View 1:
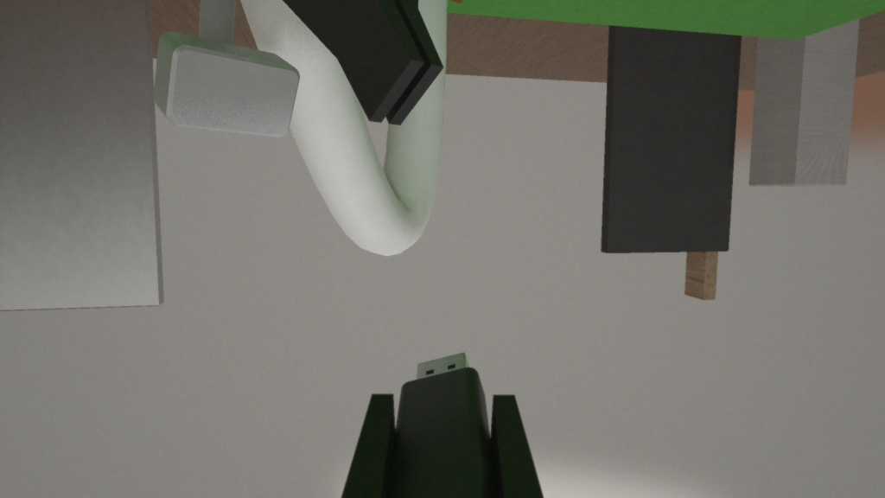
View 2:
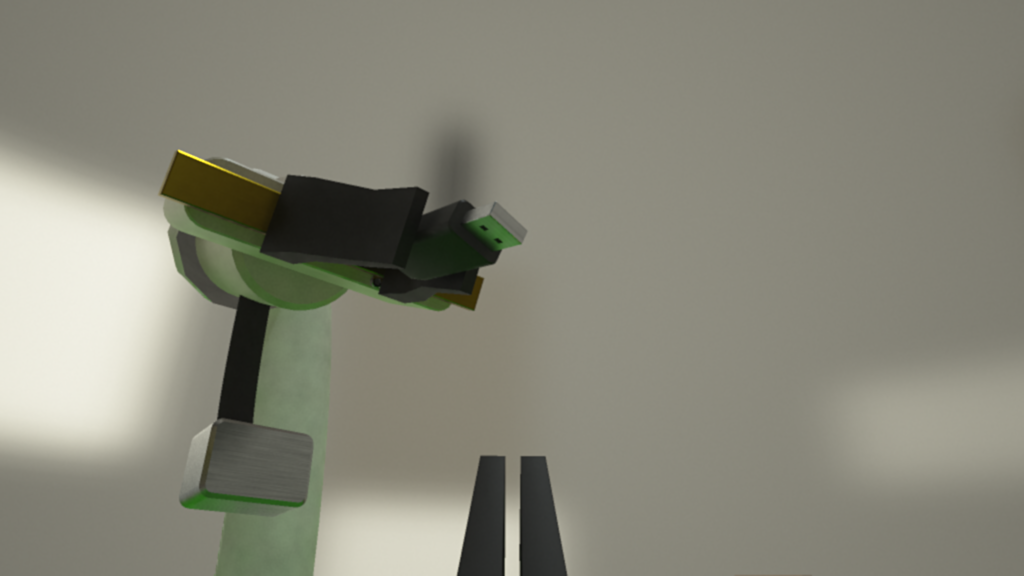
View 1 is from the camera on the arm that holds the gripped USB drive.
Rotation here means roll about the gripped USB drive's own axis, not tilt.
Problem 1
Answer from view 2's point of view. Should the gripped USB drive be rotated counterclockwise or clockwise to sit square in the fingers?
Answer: counterclockwise
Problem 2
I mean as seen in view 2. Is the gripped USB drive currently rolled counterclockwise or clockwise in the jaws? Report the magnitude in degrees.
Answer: 16° clockwise
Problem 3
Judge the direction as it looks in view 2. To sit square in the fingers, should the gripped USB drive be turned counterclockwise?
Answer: yes
